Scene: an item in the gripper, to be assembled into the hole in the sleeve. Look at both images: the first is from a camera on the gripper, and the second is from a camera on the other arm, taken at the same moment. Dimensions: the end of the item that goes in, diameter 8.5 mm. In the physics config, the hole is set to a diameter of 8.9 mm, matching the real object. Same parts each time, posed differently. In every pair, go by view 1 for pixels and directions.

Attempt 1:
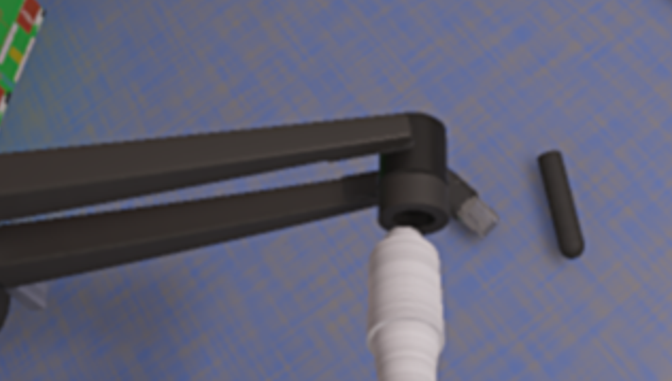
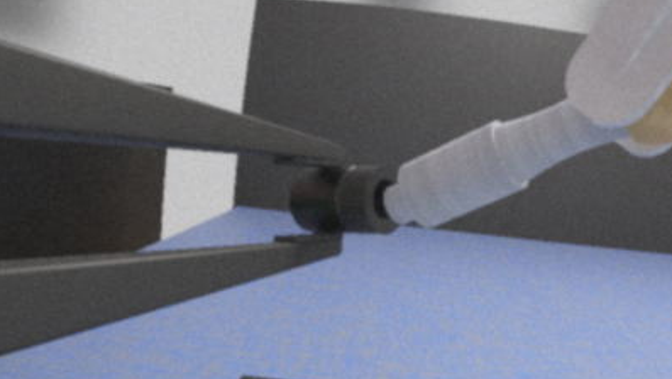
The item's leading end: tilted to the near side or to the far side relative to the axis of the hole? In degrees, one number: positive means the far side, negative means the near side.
21.8
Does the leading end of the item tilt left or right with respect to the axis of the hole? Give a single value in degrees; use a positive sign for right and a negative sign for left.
-1.1
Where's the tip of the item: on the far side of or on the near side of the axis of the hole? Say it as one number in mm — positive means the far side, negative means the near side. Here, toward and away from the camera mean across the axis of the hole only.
2

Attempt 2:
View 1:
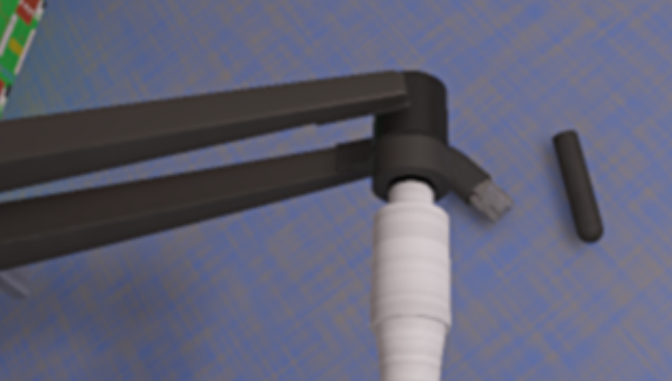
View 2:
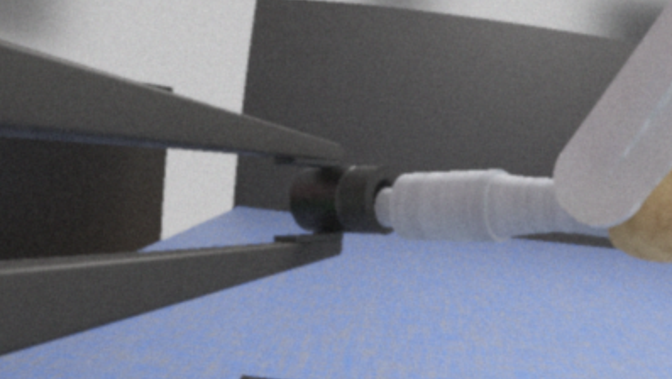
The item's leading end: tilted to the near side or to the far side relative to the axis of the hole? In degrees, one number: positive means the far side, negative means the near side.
0.8
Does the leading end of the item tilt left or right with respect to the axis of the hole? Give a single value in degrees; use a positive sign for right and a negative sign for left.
0.4
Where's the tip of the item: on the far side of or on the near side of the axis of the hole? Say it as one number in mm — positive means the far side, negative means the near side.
2

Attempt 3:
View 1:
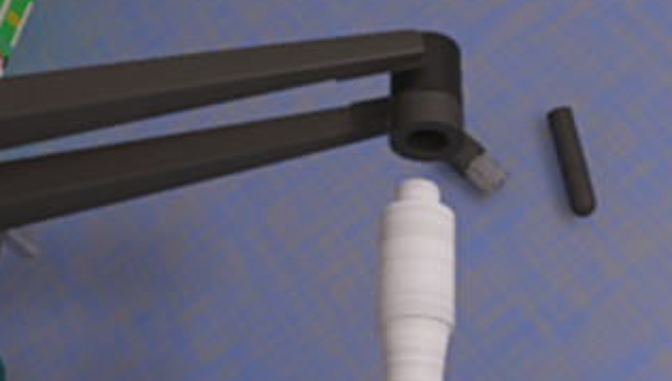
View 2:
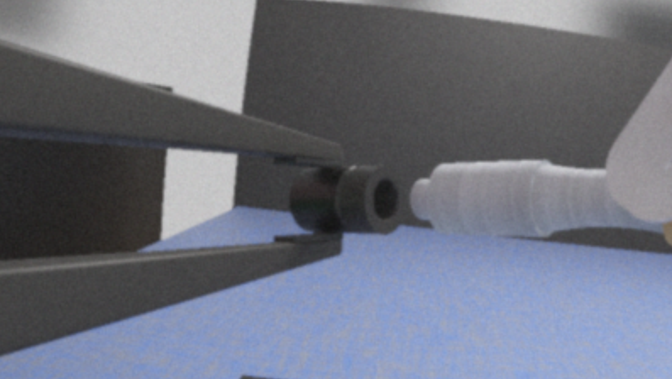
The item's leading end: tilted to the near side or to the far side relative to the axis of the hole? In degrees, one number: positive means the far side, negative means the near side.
0.0
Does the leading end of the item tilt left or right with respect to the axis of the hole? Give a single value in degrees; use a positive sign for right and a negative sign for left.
1.5
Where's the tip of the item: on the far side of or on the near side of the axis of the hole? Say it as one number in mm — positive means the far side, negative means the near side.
0

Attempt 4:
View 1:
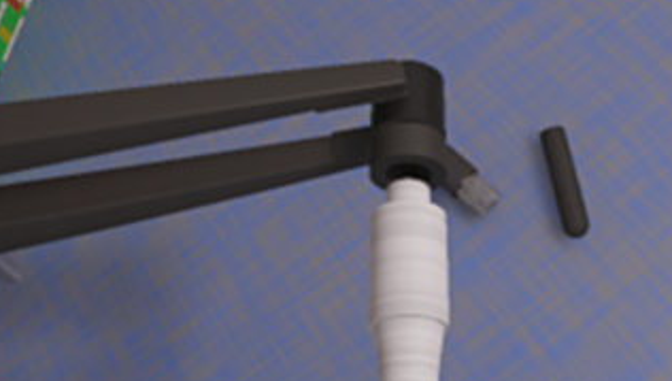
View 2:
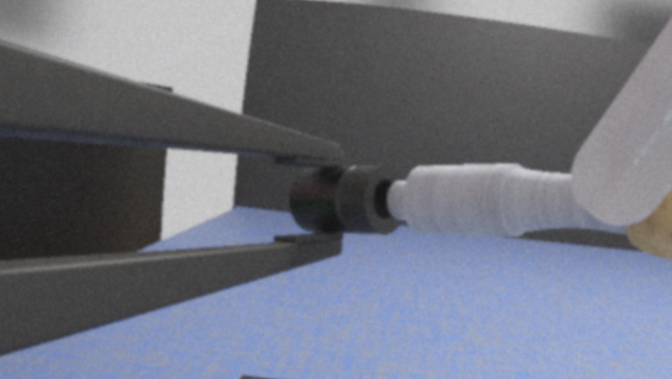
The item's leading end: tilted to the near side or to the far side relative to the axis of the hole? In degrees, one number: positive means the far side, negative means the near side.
-0.3
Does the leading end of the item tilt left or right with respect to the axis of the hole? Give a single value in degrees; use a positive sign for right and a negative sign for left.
-0.2
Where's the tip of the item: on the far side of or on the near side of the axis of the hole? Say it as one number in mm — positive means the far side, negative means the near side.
0

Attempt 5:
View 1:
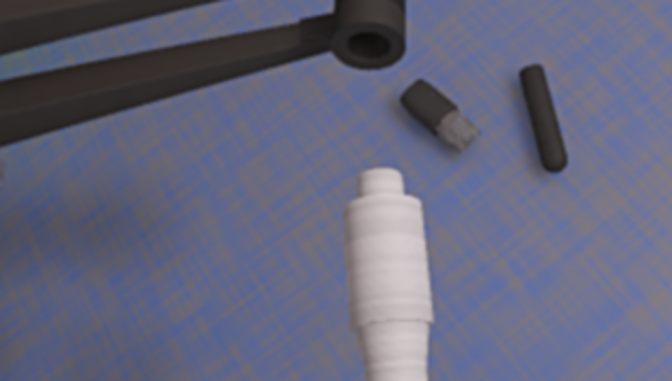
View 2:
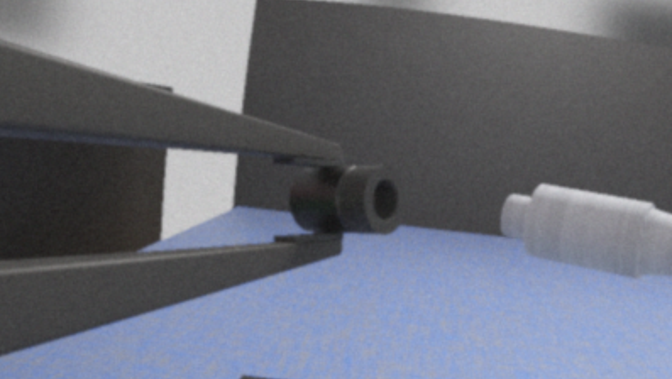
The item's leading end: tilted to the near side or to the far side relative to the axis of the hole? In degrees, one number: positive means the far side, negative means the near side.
-8.9
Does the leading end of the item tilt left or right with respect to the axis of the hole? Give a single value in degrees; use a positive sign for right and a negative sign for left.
-5.8
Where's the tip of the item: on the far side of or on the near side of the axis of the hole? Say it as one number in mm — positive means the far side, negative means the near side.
3
